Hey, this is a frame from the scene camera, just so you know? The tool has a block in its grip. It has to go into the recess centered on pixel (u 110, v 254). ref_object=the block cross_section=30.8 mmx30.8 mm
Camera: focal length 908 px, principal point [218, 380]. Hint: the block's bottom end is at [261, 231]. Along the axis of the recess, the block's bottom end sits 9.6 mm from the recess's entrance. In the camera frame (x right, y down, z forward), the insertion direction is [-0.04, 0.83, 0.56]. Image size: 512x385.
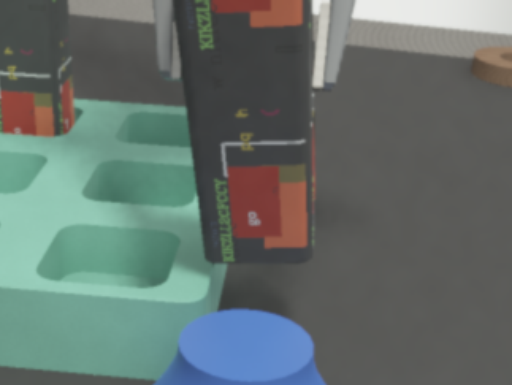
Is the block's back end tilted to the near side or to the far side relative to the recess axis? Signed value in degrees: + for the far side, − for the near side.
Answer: -12

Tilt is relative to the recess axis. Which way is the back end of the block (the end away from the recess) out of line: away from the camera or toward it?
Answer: Toward it

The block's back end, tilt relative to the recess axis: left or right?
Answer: left

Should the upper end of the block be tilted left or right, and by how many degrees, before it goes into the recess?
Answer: Right, 7 degrees

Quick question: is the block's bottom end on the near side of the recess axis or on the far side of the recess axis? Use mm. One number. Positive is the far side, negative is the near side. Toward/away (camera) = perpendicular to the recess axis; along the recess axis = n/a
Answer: -2
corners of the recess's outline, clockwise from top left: [63, 222], [183, 232], [164, 290], [29, 278]
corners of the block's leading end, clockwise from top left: [216, 202], [313, 201], [310, 263], [206, 263]
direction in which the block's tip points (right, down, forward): [0.09, 0.69, 0.72]
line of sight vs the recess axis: 64°
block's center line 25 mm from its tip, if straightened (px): [267, 148]
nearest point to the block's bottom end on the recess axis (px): [109, 224]
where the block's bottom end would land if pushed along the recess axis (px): [259, 261]
